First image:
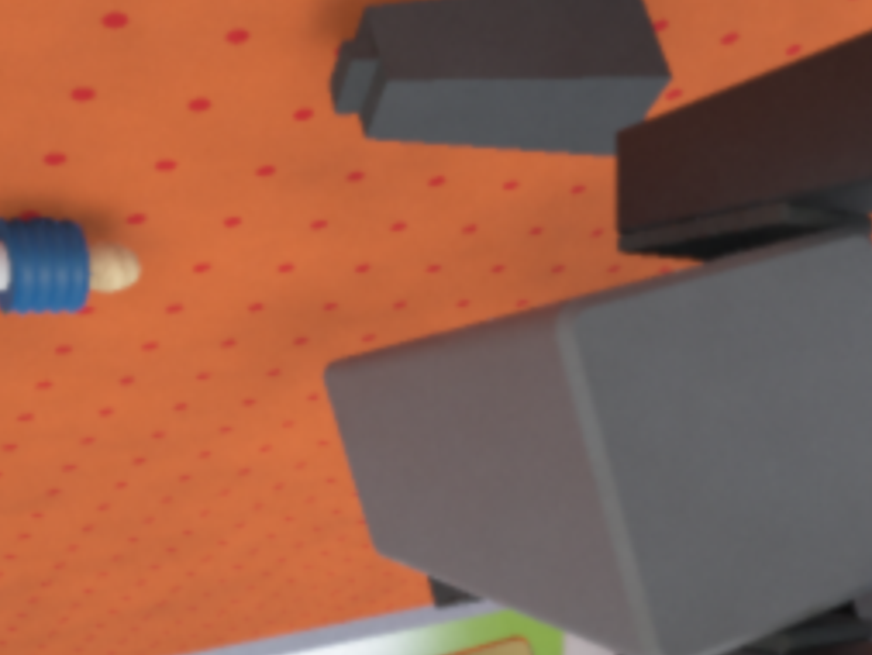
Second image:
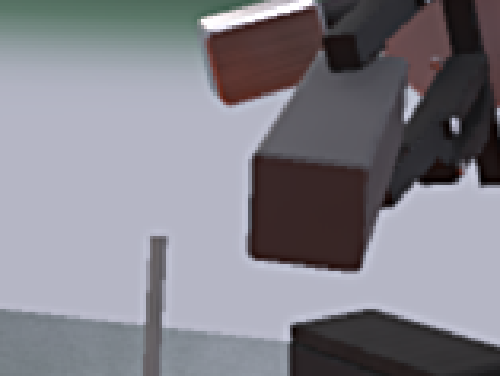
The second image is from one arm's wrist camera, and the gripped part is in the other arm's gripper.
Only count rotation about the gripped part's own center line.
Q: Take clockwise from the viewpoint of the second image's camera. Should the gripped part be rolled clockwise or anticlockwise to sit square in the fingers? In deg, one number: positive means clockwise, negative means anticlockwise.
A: -16

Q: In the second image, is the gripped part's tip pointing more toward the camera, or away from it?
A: toward

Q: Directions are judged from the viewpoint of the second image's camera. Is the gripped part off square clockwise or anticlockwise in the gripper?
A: clockwise

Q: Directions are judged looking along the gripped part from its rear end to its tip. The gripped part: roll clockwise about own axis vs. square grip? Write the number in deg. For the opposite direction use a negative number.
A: -16

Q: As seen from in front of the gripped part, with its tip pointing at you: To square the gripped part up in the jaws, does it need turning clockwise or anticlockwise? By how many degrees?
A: 16 degrees anticlockwise
